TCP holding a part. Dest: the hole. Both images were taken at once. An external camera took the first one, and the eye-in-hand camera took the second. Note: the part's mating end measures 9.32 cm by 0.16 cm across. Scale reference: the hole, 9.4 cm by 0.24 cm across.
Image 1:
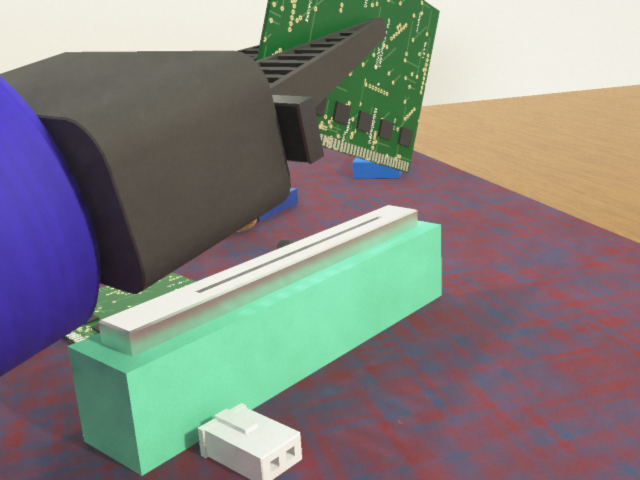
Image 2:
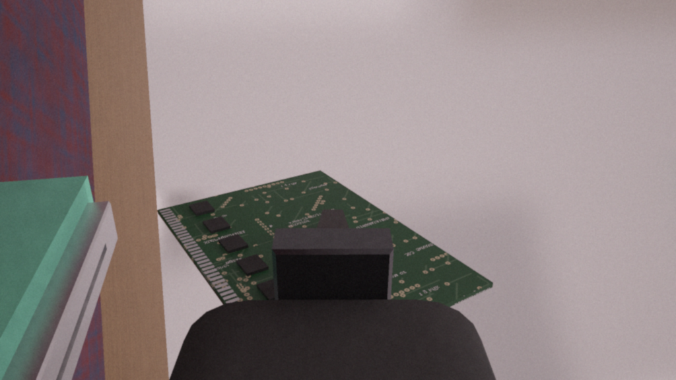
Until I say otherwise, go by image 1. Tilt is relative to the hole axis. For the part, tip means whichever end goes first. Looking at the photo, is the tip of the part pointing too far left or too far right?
It's pointing too far left.
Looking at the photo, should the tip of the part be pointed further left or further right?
It should be pointed further right.
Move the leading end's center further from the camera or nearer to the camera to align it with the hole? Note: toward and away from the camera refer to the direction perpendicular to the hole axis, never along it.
nearer
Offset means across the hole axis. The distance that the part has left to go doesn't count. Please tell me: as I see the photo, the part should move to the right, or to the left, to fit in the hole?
To the left
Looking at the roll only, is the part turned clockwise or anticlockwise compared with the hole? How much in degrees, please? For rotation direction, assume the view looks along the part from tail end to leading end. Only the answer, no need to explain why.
0.0°
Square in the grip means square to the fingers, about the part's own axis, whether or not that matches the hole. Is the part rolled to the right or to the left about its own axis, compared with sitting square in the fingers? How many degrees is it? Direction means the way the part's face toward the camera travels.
0.1° right
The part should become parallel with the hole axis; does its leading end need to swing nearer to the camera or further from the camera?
further
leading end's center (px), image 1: [337, 151]
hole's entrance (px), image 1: [301, 249]
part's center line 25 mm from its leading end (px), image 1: [350, 83]
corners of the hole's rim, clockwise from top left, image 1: [198, 289], [375, 217], [380, 218], [203, 291]
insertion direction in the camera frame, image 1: [0.05, 0.95, 0.30]
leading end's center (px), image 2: [204, 277]
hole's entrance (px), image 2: [69, 349]
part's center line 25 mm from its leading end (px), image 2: [282, 252]
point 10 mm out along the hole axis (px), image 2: [114, 344]
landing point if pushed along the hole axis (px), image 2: [89, 289]
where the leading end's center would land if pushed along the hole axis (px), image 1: [341, 232]
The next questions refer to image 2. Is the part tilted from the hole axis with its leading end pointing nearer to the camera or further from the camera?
nearer
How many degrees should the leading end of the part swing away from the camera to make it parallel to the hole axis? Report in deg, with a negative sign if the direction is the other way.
17.5
